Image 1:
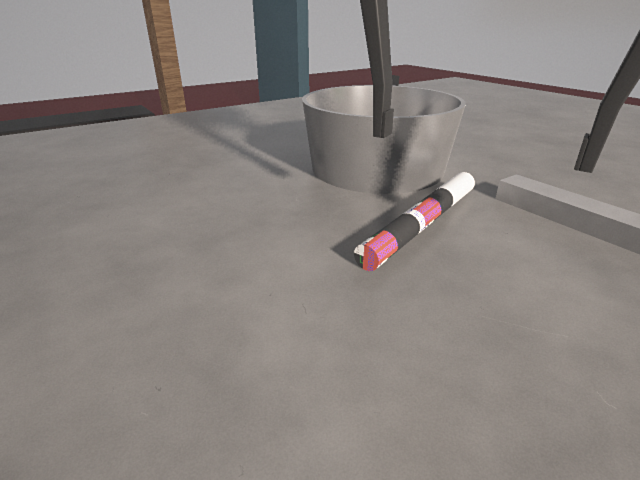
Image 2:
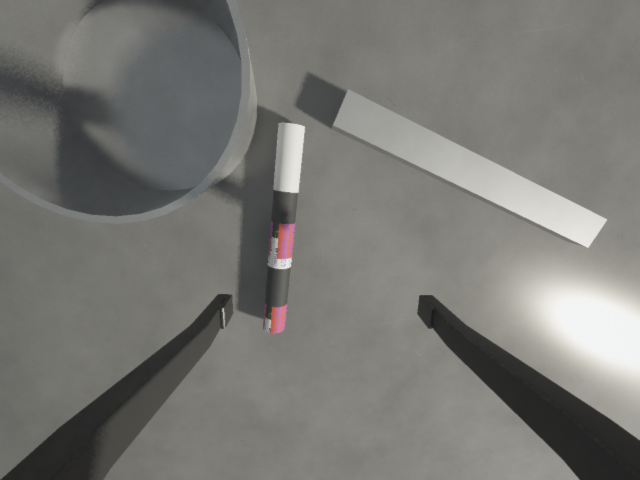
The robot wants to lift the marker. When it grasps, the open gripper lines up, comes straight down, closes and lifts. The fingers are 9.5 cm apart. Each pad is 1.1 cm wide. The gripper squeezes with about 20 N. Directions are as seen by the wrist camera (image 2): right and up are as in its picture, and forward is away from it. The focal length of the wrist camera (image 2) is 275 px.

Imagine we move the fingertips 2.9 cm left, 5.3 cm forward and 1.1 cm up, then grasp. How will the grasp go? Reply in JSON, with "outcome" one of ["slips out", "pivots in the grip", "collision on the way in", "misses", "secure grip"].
{"outcome": "secure grip"}

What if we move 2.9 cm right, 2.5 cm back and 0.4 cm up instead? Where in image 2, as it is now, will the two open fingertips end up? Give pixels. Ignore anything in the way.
(285, 308) and (506, 308)
